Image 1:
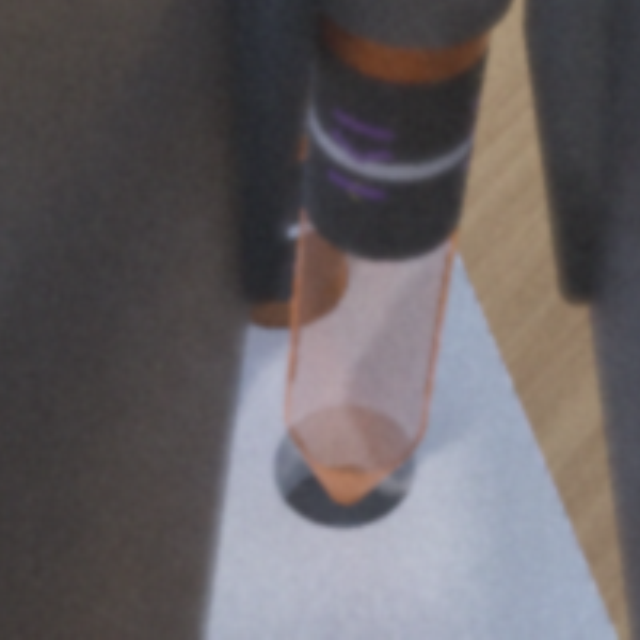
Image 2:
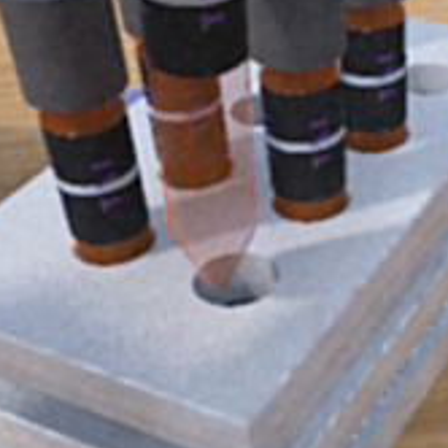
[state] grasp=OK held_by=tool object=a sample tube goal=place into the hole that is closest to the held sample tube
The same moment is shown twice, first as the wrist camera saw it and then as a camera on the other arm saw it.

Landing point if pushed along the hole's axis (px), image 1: [346, 498]
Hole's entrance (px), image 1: [344, 465]

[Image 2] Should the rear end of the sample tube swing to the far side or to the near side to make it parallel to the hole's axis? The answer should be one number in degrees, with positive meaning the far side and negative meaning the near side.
4
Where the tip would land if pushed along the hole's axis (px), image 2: [219, 290]
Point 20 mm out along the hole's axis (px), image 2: [214, 139]
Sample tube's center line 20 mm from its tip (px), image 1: [368, 316]

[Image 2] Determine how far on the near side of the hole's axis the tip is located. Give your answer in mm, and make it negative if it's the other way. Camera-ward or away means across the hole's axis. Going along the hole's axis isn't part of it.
1.8

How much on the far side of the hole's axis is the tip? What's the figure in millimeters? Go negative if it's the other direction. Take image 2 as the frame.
-1.8
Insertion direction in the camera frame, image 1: [0.00, 0.78, 0.62]
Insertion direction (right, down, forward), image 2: [0.03, 0.76, 0.65]
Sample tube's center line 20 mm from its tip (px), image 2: [205, 147]
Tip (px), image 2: [217, 282]
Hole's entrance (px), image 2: [235, 278]
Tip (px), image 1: [346, 488]

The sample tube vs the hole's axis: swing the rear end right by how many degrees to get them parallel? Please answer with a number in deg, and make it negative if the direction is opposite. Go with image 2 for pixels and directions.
-3

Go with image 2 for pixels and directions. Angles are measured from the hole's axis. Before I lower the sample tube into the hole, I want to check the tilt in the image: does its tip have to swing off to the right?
Yes

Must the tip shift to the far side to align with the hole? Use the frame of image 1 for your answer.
Yes

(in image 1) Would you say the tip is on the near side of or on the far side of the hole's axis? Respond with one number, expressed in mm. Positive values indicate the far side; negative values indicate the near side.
-2.9
